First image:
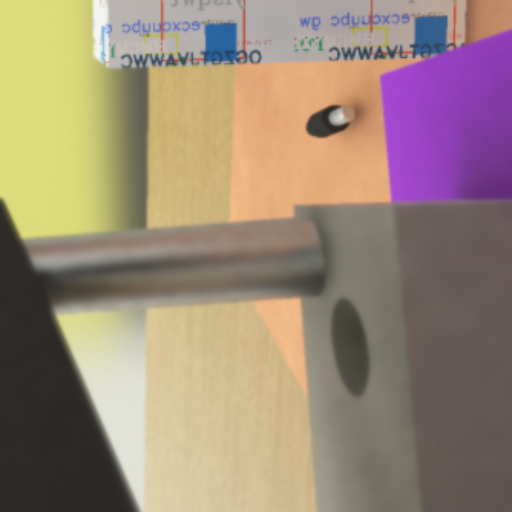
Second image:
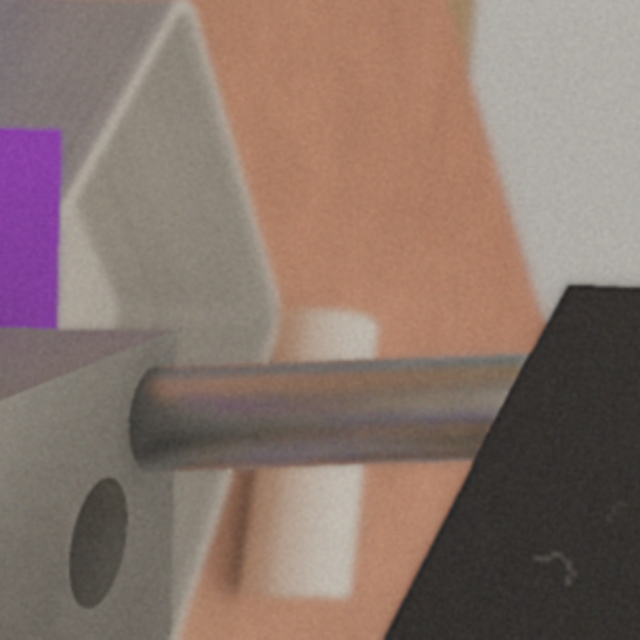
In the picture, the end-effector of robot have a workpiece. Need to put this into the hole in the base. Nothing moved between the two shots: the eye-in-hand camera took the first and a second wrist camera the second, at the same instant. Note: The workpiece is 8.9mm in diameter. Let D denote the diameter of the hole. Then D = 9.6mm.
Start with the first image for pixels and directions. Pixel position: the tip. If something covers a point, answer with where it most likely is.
[311, 255]
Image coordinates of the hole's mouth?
[349, 346]
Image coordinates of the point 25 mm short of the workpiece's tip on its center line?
[87, 272]
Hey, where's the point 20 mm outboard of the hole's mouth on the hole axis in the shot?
[151, 351]
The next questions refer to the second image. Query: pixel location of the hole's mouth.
[99, 541]
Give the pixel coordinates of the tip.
[154, 418]
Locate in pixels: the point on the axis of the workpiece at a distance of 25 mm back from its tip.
[447, 408]
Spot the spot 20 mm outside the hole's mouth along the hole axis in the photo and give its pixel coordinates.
[359, 544]
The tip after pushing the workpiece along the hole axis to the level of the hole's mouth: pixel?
[149, 418]
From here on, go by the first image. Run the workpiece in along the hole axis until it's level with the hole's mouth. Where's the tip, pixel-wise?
[316, 255]
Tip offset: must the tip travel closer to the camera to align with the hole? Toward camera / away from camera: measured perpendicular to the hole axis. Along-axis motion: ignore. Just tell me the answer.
yes
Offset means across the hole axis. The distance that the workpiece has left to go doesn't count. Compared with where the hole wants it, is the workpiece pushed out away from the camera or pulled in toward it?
Pushed out
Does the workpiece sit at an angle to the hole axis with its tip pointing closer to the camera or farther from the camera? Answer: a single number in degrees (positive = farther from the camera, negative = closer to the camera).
-4
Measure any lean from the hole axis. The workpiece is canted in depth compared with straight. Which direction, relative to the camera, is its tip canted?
Toward the camera
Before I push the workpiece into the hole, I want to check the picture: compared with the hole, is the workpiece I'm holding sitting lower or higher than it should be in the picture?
higher
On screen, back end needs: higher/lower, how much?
Higher, 3°
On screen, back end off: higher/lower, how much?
Lower, 3°
